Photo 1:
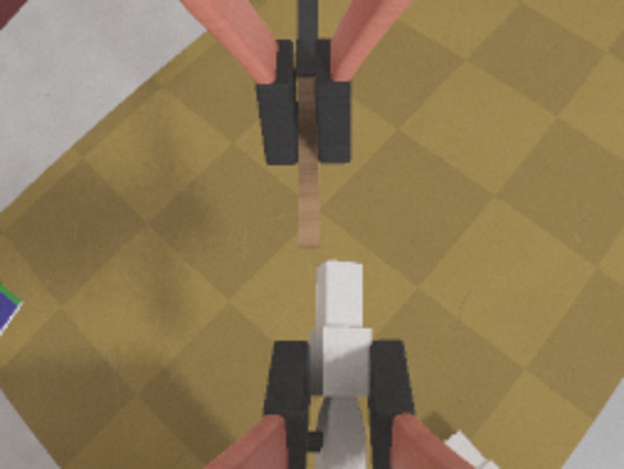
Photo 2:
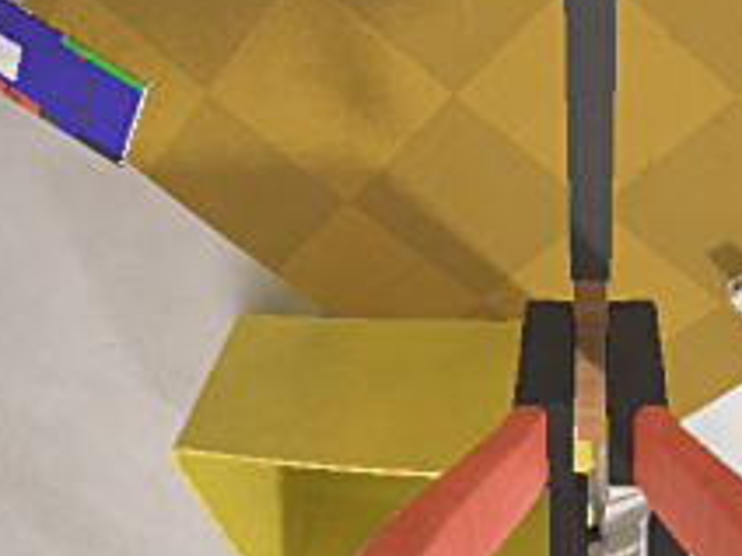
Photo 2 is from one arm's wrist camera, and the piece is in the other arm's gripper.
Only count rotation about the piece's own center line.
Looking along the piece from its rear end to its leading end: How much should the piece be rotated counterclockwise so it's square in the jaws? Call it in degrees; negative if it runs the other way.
+22

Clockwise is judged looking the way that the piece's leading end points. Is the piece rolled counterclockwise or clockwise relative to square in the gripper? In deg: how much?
Clockwise, 22°

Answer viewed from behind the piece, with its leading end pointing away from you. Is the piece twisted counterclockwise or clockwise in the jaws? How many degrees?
Clockwise, 22°

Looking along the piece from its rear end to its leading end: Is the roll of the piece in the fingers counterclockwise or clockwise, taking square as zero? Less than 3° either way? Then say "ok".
Clockwise
